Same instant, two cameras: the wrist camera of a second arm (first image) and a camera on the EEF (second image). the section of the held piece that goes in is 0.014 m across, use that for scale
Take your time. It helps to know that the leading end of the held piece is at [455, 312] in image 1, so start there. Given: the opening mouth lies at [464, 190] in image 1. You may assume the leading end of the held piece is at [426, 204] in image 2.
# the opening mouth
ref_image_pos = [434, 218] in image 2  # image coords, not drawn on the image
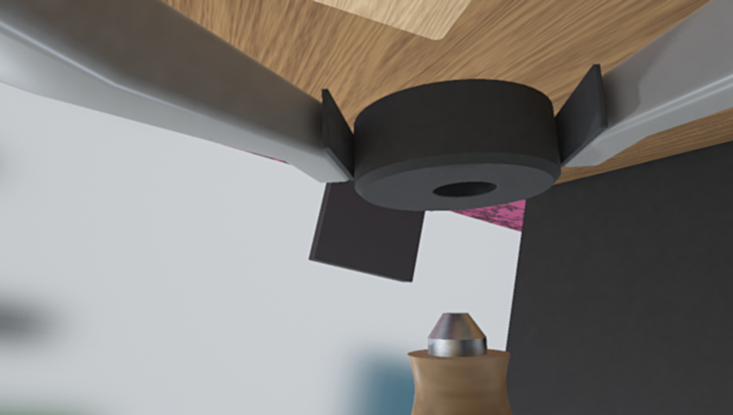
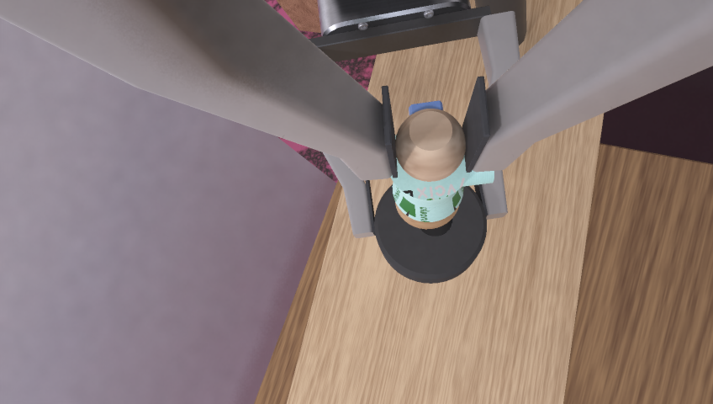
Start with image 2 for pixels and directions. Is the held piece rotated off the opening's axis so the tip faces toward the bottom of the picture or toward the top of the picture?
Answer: Up
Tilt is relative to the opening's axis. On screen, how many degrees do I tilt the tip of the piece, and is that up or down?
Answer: 2°, down
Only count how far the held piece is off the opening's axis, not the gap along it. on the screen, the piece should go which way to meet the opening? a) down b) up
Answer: b
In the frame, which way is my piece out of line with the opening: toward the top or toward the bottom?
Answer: bottom
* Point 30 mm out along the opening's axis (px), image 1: [474, 312]
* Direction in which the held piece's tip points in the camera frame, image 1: [-0.02, -0.98, 0.19]
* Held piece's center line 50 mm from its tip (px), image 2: [428, 162]
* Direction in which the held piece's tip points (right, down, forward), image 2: [0.13, 0.26, 0.96]
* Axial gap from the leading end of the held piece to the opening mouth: 30 mm
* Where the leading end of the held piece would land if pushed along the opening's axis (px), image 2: [425, 223]
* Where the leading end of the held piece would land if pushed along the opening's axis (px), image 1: [447, 192]
